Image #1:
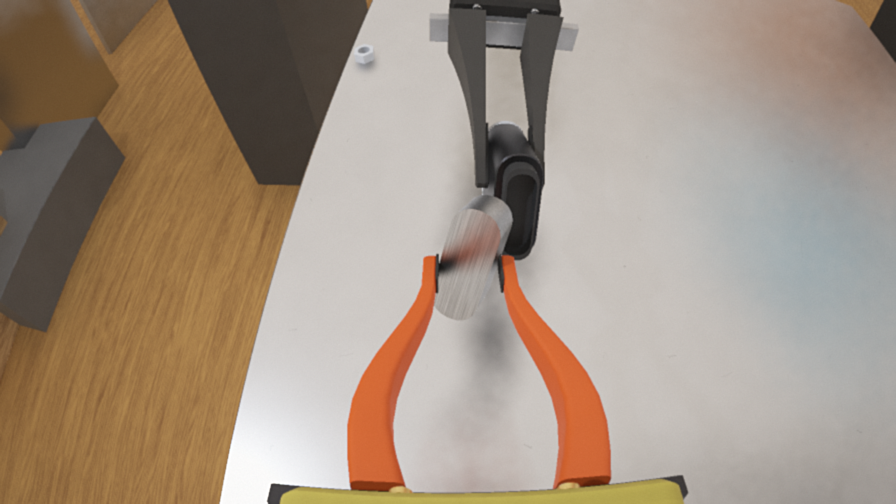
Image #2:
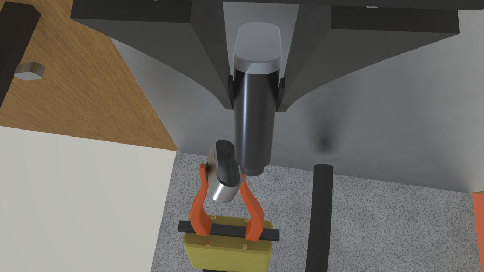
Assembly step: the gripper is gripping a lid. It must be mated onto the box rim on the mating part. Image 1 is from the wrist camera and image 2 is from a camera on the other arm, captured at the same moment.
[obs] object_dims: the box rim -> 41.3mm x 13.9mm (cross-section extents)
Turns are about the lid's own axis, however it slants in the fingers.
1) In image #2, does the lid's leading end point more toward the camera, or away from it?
Toward
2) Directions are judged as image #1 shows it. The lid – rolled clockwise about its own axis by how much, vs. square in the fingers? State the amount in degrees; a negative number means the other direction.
15
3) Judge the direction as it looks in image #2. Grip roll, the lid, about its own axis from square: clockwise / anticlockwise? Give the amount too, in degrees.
Anticlockwise, 15°
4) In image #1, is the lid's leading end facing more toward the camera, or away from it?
Away
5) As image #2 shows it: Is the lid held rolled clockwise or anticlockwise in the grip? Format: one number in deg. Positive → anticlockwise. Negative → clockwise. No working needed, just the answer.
15
